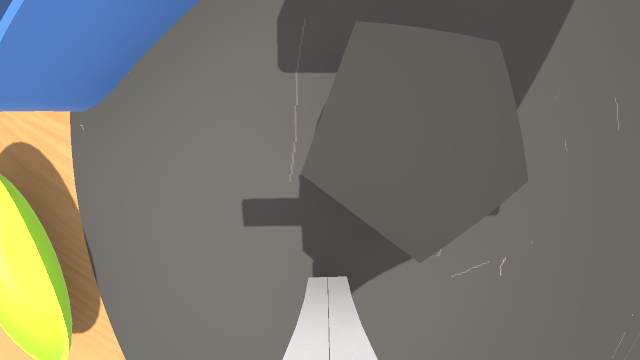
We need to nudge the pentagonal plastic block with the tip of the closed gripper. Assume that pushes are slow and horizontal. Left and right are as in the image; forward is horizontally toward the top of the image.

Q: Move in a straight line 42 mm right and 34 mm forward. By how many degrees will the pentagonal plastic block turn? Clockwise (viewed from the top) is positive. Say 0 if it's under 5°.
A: -38

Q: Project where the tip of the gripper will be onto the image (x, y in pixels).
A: (453, 198)

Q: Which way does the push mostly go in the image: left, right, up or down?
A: right

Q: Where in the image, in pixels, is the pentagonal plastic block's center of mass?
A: (417, 134)
